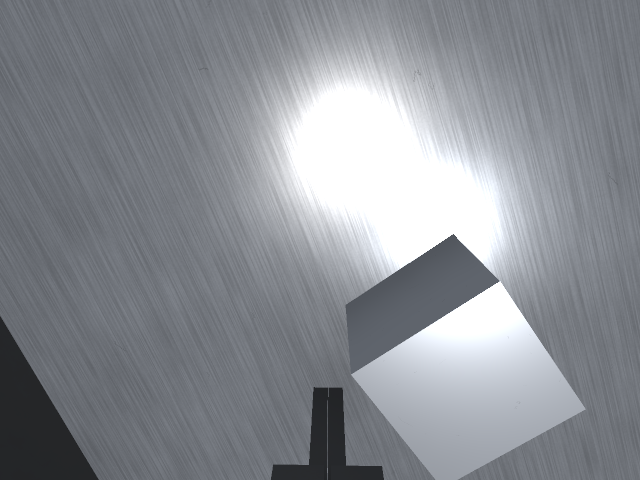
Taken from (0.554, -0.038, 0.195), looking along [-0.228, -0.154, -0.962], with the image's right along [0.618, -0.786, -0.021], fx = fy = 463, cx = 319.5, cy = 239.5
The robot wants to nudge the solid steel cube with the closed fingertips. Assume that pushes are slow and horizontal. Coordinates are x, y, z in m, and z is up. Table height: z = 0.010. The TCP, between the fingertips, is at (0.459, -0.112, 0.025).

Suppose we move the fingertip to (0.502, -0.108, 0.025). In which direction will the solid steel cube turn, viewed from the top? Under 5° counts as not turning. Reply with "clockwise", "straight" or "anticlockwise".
clockwise

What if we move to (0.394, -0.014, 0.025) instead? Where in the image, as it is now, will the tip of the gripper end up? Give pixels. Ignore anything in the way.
(51, 381)

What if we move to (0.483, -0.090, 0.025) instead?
(322, 333)
